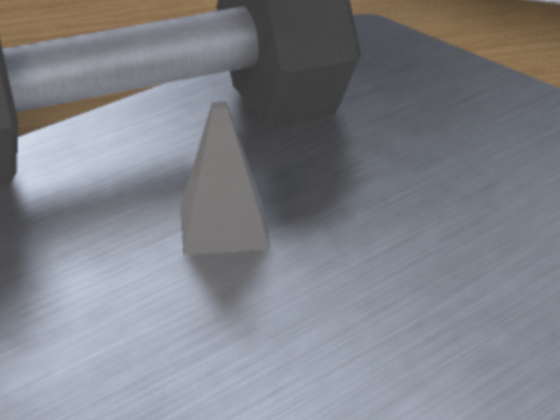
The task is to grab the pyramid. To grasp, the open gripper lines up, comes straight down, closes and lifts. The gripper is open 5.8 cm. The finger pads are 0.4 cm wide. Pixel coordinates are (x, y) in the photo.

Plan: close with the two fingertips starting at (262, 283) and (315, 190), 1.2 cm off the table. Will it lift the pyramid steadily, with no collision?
No.
